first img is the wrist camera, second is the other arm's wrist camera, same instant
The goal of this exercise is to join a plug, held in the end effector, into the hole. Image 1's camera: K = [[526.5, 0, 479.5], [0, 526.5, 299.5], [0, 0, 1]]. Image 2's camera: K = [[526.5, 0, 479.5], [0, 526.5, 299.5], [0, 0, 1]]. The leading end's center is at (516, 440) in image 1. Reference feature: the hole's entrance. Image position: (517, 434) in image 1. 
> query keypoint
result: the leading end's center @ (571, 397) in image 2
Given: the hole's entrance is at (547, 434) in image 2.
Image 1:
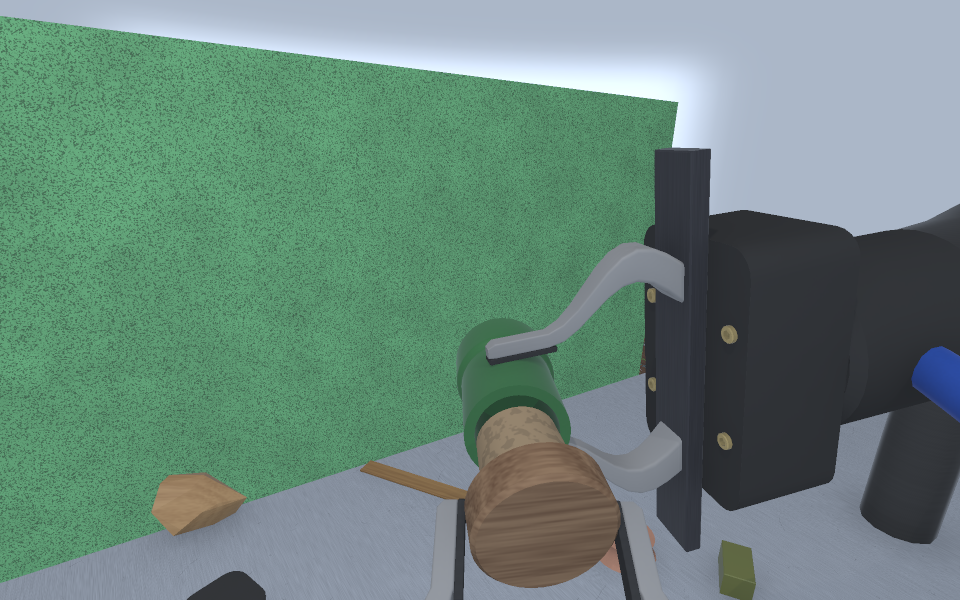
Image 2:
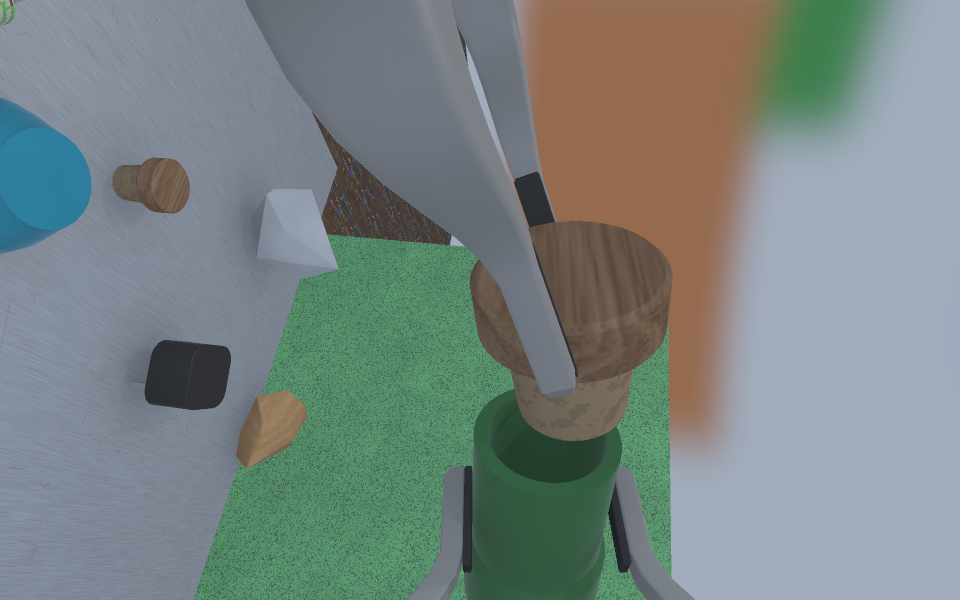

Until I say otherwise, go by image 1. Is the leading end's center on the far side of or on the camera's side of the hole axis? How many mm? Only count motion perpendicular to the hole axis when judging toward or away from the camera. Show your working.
Image 1: leading end at (516, 440), hole at (517, 434)
Image 2: leading end at (571, 397), hole at (547, 434)
Let g be the gap along the axis, d the offset away from image 1's camera, and s the offset to the right in image 1
s ≈ -0.5 mm
In image 1 it looks 1.4 mm out along the axis: 0.53 g + 0.85 d = 1.4
In image 2 it looks 7.4 mm out along the axis: 0.7 g - 0.21 d - 0.68 s = 7.4
Solving: g = 8.9 mm, d = -3.9 mm
=> camera's side, 3.9 mm
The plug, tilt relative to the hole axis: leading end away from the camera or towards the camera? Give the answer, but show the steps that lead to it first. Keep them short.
Leading end at (516, 440)
20 mm back along its center line: (536, 502)
If it were straight, that would be at (528, 492)
The difference has a component of 12.0 px away from the camera
At about 3.99 px/mm, that's 12.0 / 3.99 = 3.0 mm
Its back end leans asin(3.0 / 20) = 9° that way, so its leading end points towards the camera
=> towards
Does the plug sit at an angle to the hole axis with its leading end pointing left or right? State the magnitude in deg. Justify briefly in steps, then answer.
Leading end at (516, 440)
20 mm back along its center line: (536, 502)
If it were straight, that would be at (528, 492)
The difference has a component of 6.0 px right
At about 4.74 px/mm, that's 6.0 / 4.74 = 1.3 mm
Its back end leans asin(1.3 / 20) = 4° that way, so its leading end points left
=> left, 4°
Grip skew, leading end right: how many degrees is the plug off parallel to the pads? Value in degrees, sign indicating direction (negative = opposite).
-9
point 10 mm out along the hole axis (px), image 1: (522, 455)
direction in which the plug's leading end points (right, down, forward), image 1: [-0.14, -0.41, 0.90]
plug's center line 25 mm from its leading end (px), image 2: (568, 288)
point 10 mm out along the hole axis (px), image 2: (551, 395)
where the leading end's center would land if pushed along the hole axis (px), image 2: (566, 431)
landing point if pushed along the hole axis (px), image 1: (512, 421)
